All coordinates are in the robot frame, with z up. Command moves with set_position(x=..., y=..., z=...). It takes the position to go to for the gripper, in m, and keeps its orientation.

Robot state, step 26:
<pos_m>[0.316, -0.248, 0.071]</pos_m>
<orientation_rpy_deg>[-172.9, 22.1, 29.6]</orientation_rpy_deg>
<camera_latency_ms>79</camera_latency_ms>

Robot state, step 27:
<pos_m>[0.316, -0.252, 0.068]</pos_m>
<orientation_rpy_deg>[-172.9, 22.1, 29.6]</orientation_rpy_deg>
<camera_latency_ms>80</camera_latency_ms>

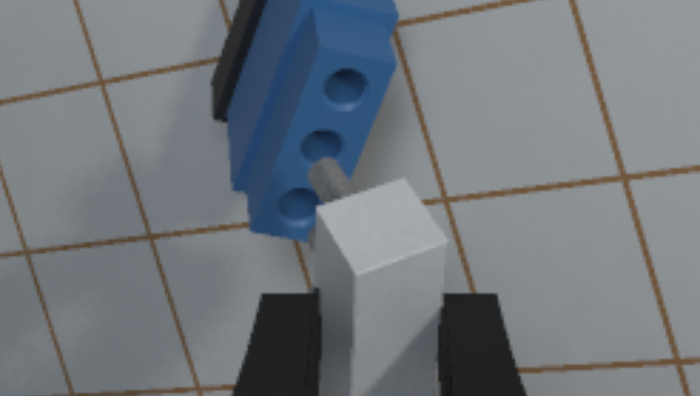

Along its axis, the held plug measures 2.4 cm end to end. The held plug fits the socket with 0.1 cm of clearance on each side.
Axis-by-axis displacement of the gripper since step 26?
[0.000, -0.004, -0.003]
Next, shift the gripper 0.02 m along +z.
set_position(x=0.316, y=-0.252, z=0.088)
